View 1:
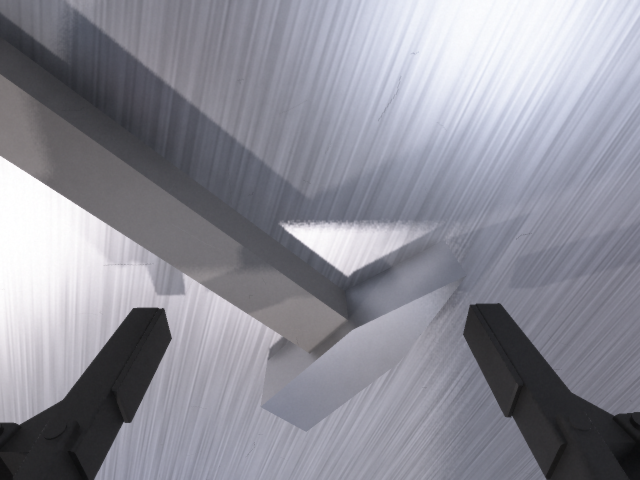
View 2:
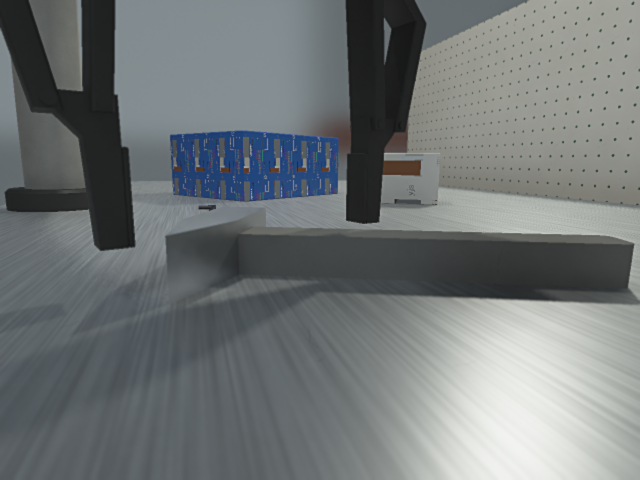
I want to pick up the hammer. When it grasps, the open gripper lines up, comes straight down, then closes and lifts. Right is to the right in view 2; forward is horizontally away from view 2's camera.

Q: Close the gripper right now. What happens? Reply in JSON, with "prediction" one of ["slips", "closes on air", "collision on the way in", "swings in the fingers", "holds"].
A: {"prediction": "holds"}
